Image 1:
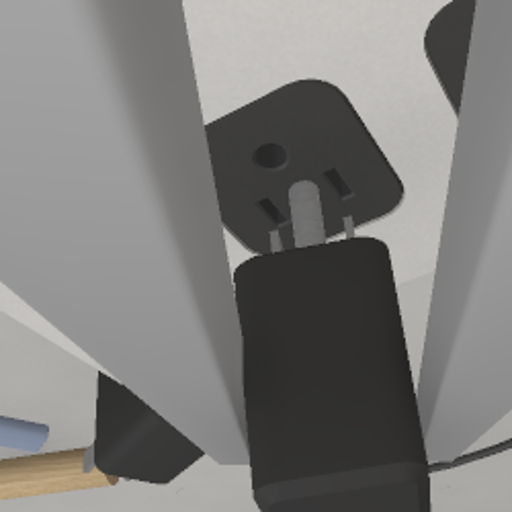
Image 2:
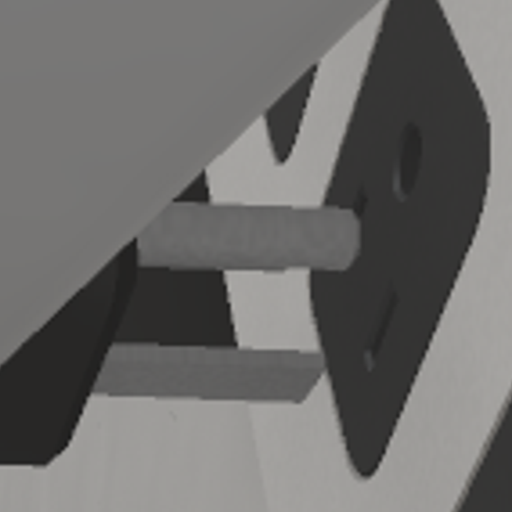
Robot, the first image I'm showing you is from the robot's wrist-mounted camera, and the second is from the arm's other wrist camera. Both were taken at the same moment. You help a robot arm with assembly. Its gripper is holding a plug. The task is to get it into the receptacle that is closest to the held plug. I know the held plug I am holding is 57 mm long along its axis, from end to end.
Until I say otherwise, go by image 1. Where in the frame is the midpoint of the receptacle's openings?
(289, 180)

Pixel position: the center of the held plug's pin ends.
(308, 214)

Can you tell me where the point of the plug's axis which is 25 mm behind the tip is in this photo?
(325, 339)

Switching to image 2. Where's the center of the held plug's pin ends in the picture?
(327, 278)

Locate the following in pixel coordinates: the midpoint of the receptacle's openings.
(383, 224)

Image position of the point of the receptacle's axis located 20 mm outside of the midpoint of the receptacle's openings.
(125, 203)

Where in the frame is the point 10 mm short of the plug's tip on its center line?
(203, 274)

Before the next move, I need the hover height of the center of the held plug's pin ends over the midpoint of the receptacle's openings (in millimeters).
2.9

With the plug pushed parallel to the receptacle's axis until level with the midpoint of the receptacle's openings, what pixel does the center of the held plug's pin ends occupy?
(364, 281)

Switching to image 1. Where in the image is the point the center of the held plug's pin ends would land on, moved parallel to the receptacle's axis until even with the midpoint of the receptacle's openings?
(307, 200)

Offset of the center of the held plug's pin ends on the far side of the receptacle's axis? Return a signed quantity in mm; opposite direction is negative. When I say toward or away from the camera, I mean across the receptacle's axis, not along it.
4.9

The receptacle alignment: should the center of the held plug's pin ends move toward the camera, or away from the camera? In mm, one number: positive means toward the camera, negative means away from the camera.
4.9

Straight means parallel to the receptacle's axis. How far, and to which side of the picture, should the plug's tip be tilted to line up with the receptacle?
3° to the right

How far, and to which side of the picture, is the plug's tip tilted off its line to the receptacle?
3° to the left

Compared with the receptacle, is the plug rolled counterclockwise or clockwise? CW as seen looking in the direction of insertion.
Clockwise

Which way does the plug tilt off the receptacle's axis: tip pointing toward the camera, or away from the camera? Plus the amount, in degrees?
1 deg away

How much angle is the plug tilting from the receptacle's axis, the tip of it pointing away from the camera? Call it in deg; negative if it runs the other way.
1

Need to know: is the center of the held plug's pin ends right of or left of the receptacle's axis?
Right
